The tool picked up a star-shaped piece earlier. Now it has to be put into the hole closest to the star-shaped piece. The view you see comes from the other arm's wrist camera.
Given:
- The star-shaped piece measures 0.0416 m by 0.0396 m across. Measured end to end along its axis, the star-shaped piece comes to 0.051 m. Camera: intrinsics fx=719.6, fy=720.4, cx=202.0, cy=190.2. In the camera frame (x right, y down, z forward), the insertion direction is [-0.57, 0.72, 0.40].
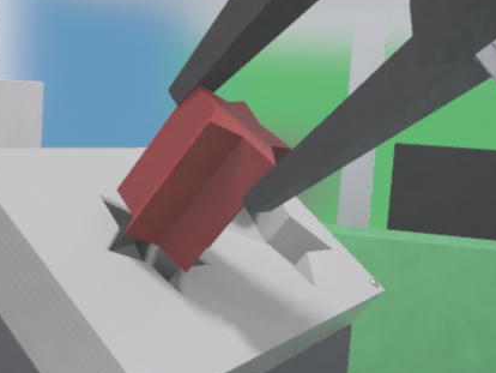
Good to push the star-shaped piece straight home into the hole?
Yes. It's lined up and straight, so guide it straight in.
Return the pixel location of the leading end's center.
[161, 228]
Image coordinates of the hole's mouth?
[153, 241]
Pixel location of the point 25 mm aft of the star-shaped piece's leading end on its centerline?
[200, 178]
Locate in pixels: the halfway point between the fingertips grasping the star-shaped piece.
[216, 152]
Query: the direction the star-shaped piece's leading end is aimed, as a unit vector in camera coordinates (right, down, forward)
[-0.57, 0.72, 0.40]
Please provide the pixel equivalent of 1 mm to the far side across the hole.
1.3
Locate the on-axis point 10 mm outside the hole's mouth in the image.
[168, 222]
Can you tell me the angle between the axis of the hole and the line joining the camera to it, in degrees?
61
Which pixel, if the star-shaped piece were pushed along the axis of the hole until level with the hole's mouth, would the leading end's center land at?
[152, 239]
